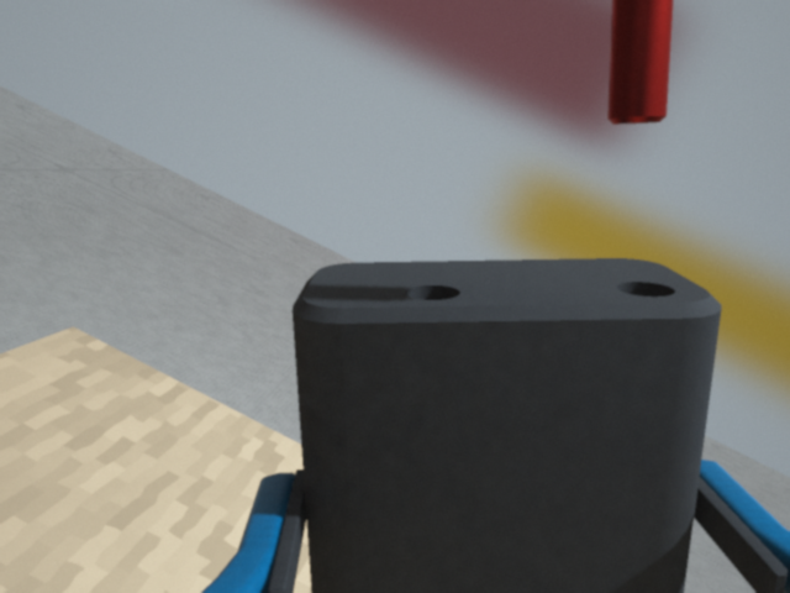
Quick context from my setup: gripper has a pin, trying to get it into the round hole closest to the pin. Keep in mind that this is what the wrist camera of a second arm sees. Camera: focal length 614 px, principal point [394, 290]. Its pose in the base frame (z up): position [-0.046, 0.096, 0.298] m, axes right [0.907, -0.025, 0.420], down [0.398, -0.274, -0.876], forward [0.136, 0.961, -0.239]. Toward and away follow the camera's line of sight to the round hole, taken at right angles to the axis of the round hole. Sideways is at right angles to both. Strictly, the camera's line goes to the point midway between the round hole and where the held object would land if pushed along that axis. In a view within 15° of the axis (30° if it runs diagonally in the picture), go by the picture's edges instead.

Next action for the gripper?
Swing the pin's back end 2° right and 2° towards the camera, pivoting on its leading end. Shift the pin 2.7 mm right and 5.0 mm away from the camera. Then push it straight in.
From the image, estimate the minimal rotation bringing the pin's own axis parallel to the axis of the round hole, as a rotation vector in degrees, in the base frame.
[3, 1, 1]
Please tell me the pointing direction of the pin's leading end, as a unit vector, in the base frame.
[0.45, -0.05, -0.89]
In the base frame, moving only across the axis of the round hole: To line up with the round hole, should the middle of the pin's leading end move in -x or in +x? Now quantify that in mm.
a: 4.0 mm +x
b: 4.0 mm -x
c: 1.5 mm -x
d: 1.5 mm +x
a
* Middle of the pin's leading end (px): [636, 123]
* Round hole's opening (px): [645, 289]
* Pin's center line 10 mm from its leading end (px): [640, 28]
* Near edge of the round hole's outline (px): [645, 296]
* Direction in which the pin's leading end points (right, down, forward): [0.04, 0.97, 0.22]
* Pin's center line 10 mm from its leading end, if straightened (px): [644, 27]
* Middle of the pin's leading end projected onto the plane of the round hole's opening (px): [621, 297]
